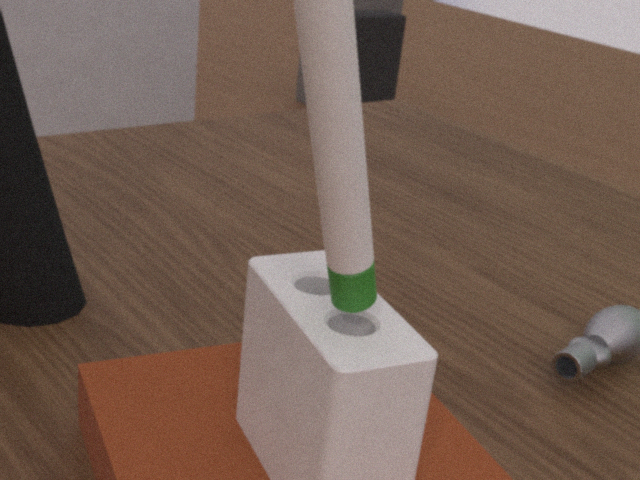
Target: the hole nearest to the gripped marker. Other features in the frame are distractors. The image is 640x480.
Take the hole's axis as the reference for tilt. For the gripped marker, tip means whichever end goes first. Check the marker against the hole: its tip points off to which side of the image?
Right
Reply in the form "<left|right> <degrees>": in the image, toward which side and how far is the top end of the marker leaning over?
left 10
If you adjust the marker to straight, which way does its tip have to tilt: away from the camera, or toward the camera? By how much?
Toward the camera, 15 degrees
